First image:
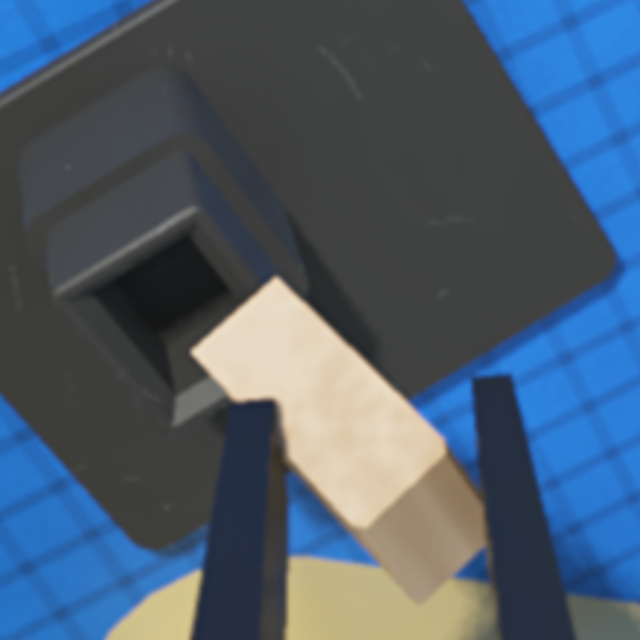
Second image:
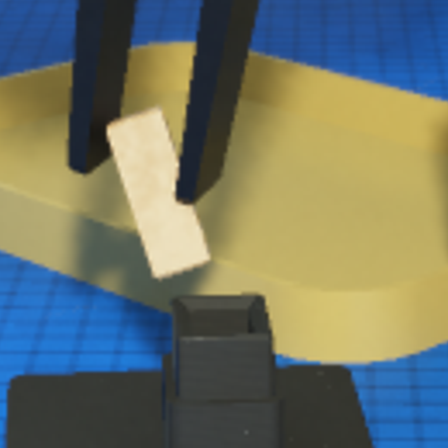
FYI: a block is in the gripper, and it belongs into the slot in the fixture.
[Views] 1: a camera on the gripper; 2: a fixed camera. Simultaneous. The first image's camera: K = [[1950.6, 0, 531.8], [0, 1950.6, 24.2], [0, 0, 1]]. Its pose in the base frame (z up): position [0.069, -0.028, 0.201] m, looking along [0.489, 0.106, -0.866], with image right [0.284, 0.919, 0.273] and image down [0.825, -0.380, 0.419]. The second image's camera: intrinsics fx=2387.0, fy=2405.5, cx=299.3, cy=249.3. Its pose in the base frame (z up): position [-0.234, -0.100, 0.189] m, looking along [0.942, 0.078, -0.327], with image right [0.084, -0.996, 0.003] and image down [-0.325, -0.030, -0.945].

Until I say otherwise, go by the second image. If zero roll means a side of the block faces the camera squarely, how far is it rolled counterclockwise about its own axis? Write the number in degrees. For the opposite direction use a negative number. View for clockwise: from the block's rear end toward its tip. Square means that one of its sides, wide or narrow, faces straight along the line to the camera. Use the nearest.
-2
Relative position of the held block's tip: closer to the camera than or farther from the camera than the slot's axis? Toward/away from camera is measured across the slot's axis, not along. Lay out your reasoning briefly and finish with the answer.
The second image: tip at (183,267), slot at (221,315)
The first image: tip at (264,354), slot at (184,326)
Let g be the gap along the axis, d the offset away from the second image's camera, and s the offset to the right in the second image
s ≈ -6.9 mm
In the second image it looks 9.0 mm out along the axis: 0.94 g + 0.35 d = 9.0
In the first image it looks 4.4 mm out along the axis: 0.56 g + 0.78 d + 0.27 s = 4.4
Solving: g = 9.0 mm, d = 1.6 mm
Answer: farther
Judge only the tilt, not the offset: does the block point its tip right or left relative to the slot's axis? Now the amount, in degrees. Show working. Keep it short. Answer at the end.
Tip at (183,267)
20 mm back along its center line: (149,164)
If it were straight, that would be at (182,163)
The difference has a component of 32.9 px left
At about 5.43 px/mm, that's 32.9 / 5.43 = 6.1 mm
Its rear end leans asin(6.1 / 20) = 18° that way, so its tip points right
Answer: right, 18°
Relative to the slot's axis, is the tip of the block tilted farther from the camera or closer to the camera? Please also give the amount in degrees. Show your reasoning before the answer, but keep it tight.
If it were straight, the block would be seen about 71° from end-on
It's seen about 84° from end-on
Its rear end leans 84 - 71 = 13° farther from the camera, so its tip points closer to the camera
Answer: closer, 13°
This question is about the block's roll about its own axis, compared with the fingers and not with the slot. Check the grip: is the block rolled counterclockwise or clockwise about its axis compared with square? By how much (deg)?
counterclockwise, 21°
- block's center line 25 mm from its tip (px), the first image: (406,499)
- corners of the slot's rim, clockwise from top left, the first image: (92,302), (189,242), (272,349), (178,407)
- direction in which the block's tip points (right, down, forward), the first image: [-0.60, -0.41, 0.68]
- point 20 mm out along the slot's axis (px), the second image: (220,212)
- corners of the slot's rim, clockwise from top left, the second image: (188,301), (248,299), (255,329), (193,331)
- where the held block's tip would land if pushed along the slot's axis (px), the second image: (184,312)
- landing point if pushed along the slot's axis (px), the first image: (251,304)
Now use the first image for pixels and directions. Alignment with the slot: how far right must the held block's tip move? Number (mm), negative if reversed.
-7.1
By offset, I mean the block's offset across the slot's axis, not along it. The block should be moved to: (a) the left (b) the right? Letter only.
a
